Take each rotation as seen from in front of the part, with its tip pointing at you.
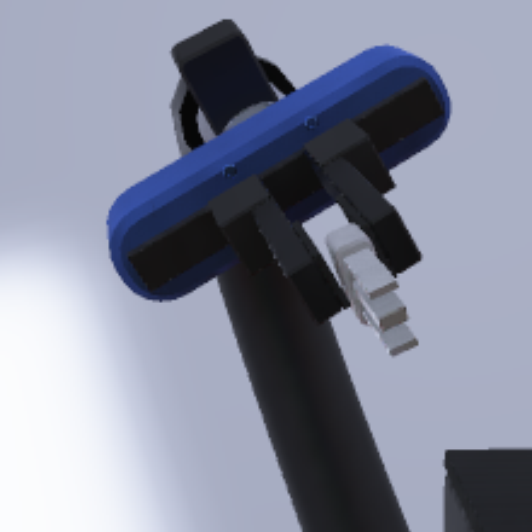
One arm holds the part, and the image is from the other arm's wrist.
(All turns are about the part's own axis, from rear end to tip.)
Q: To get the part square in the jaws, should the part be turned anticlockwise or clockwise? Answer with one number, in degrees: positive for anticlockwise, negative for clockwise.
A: 9.2
